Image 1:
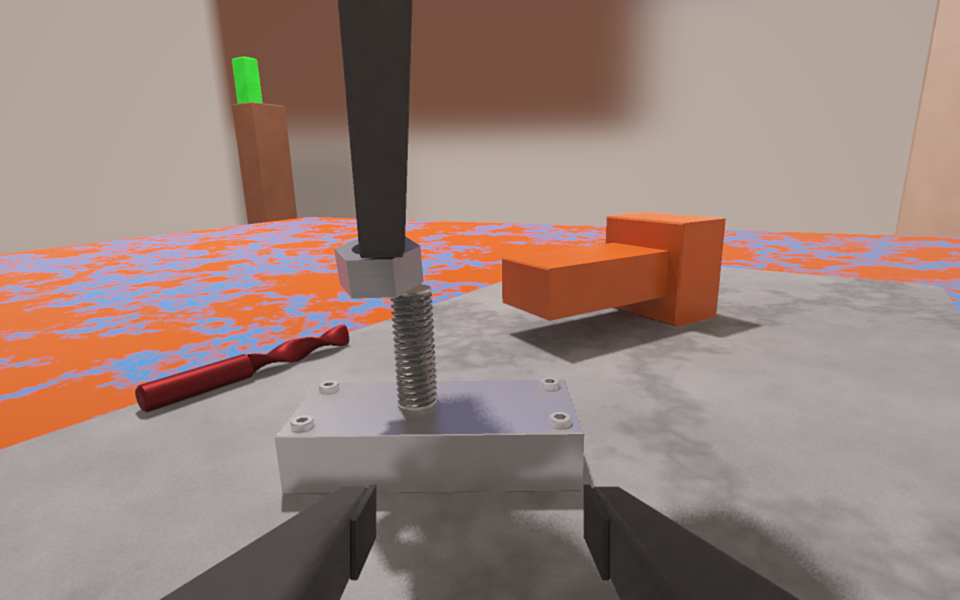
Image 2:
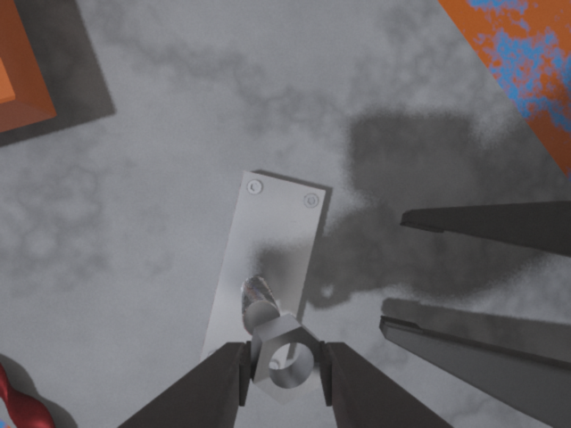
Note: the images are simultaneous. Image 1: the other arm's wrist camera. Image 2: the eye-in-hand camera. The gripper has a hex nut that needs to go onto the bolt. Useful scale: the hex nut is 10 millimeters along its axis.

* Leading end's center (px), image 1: (381, 284)
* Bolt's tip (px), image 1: (410, 288)
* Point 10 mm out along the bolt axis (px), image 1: (408, 252)
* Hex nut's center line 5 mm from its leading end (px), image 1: (379, 266)
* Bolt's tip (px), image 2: (261, 319)
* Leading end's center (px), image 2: (280, 348)
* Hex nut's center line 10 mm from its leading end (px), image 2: (291, 365)
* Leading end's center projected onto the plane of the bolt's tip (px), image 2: (279, 344)
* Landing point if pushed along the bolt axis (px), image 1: (382, 294)
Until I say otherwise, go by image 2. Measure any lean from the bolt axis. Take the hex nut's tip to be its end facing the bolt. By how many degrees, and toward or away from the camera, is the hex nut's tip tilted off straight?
5 degrees, toward the camera.
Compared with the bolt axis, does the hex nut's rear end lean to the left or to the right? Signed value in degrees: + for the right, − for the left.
+8
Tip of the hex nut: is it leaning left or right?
Left.
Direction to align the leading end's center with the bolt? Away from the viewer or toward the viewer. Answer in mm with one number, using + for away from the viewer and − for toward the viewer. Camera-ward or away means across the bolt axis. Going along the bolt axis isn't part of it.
-9.0
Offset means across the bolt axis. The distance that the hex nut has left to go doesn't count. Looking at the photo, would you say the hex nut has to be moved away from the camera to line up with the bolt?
No
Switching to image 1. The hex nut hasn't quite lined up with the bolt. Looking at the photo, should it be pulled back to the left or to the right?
It should be pulled back to the right.
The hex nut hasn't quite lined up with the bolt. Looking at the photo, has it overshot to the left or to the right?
It has overshot to the left.
